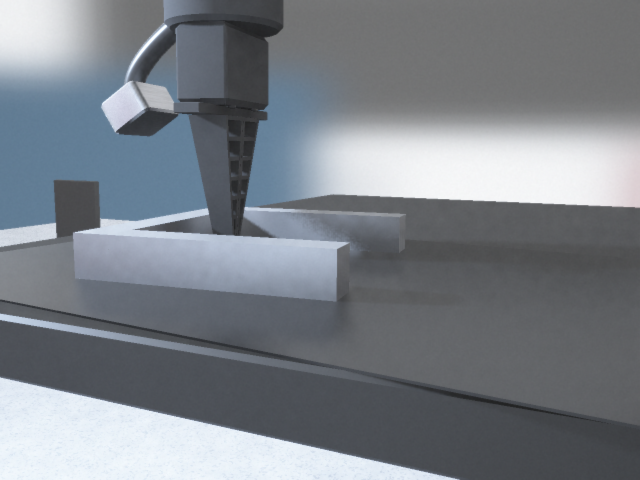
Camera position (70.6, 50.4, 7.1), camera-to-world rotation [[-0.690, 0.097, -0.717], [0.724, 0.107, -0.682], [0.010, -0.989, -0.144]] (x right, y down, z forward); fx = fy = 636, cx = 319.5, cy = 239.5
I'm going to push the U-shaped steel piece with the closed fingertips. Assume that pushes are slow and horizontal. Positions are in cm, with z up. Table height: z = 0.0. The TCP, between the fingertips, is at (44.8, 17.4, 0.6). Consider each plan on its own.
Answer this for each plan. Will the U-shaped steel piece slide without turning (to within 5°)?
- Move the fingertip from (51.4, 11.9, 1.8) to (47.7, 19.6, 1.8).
No
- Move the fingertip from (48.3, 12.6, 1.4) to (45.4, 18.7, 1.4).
Yes
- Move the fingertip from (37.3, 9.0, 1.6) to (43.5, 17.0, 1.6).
Yes
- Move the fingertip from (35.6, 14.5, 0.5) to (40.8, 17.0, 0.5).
Yes
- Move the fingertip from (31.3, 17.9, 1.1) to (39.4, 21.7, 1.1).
No
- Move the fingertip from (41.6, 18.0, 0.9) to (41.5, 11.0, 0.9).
No
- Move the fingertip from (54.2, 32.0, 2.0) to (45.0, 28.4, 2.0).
No
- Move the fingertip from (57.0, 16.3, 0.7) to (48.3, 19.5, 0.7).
No
